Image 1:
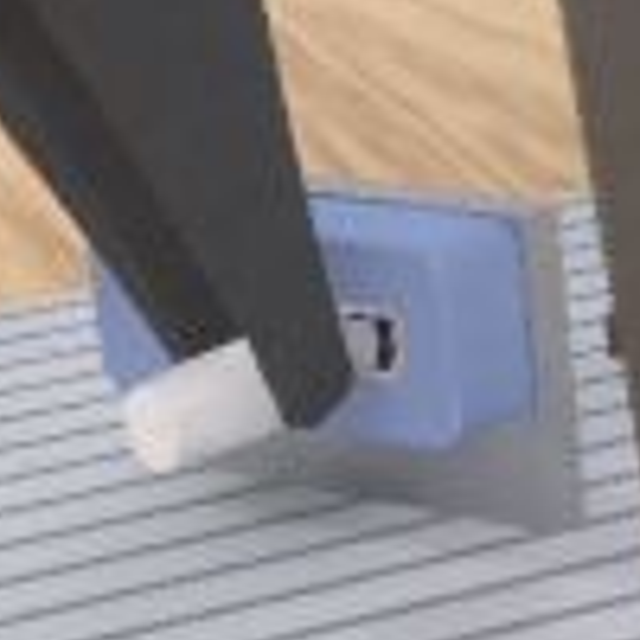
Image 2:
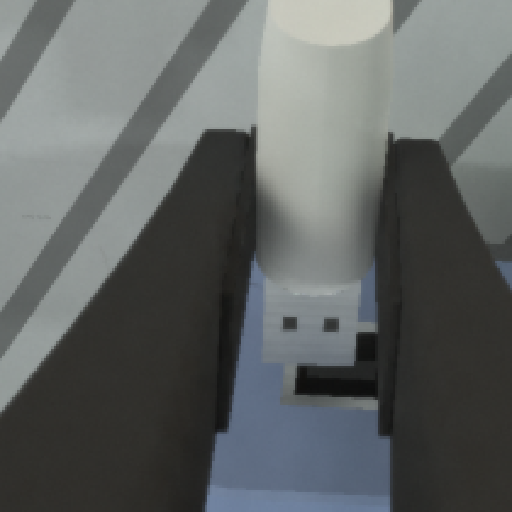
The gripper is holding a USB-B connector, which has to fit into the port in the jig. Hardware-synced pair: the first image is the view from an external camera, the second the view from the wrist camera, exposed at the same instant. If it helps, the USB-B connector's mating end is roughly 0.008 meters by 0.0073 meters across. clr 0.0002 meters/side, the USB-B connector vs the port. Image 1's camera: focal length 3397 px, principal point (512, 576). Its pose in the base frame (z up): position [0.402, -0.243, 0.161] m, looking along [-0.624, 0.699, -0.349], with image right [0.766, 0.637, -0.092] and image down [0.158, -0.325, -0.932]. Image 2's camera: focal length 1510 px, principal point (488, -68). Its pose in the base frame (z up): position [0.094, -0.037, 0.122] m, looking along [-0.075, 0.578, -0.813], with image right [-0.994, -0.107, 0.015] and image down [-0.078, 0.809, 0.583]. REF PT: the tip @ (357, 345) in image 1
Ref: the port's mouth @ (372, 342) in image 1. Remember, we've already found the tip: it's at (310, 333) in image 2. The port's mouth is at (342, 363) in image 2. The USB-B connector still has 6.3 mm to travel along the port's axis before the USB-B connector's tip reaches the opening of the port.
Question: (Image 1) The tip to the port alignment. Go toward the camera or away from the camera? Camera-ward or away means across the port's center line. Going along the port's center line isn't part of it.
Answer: away
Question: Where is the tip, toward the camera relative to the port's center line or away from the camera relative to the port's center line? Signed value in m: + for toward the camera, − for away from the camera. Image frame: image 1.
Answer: 0.0036
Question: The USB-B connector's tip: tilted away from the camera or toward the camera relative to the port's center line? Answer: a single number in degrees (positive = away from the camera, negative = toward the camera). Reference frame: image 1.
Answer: 0
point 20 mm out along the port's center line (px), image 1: (271, 384)
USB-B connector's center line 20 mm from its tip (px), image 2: (319, 175)
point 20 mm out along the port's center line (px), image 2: (354, 213)
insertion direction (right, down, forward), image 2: [-0.11, 0.81, 0.58]
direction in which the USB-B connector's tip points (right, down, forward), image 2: [-0.11, 0.81, 0.58]
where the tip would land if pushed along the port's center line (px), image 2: (307, 377)
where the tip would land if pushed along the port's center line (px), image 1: (388, 332)
